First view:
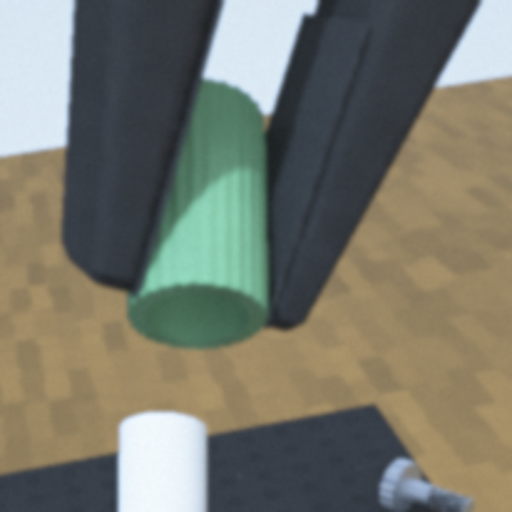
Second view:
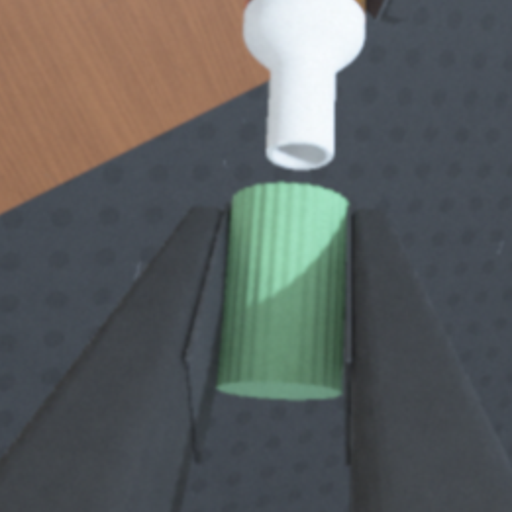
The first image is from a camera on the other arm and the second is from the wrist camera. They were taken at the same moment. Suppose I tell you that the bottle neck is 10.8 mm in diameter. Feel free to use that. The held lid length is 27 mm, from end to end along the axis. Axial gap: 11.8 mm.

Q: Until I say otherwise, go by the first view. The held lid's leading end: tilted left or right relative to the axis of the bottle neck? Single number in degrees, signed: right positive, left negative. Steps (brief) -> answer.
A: Leading end at (197, 318)
20 mm back along its center line: (197, 174)
If it were straight, that would be at (198, 169)
The difference has a component of 0.1 px left
At about 7.92 px/mm, that's 0.1 / 7.92 = 0.0 mm
Its back end leans asin(0.0 / 20) = 0° that way
So: 0
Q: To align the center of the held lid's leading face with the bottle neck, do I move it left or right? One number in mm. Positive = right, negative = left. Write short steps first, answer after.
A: Leading end at (197, 318), bottle neck at (163, 427)
Gap along the axis ≈ 11.8 mm
Pushed straight on, it lands at (196, 409)
Its miss has a component of 33.2 px right
Scale that way ≈ 8.1 px/mm
Offset = 33.2 / 8.1 = 4.1 mm
So: -4.1
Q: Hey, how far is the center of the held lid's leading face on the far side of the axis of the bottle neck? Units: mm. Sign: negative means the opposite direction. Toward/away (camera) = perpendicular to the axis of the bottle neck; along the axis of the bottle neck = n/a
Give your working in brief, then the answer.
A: The first view: leading end at (197, 318), bottle neck at (163, 427)
The second view: leading end at (291, 203), bottle neck at (299, 155)
Let g be the gap along the axis, d the offset away from the first view's camera, and s the offset to the right in the first view
s ≈ 4.1 mm
In the first view it looks 13.3 mm out along the axis: 0.95 g - 0.32 d = 13.3
In the second view it looks 7.2 mm out along the axis: 0.9 g + 0.4 d - 0.18 s = 7.2
Solving: g = 11.8 mm, d = -6.6 mm
So: -6.6
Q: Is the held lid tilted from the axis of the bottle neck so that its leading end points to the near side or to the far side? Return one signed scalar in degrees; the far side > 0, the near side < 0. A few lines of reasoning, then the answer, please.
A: Leading end at (197, 318)
20 mm back along its center line: (197, 174)
If it were straight, that would be at (198, 169)
The difference has a component of 5.0 px to the far side
At about 4.41 px/mm, that's 5.0 / 4.41 = 1.1 mm
Its back end leans asin(1.1 / 20) = 3° that way, so its leading end points to the near side
So: -3
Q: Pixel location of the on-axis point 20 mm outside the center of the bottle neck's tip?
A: (164, 280)
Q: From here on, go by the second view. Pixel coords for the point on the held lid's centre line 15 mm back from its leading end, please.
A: (285, 302)
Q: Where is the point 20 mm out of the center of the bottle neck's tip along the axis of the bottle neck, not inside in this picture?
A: (295, 272)
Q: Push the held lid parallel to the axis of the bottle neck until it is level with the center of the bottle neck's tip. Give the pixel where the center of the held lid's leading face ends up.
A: (293, 133)
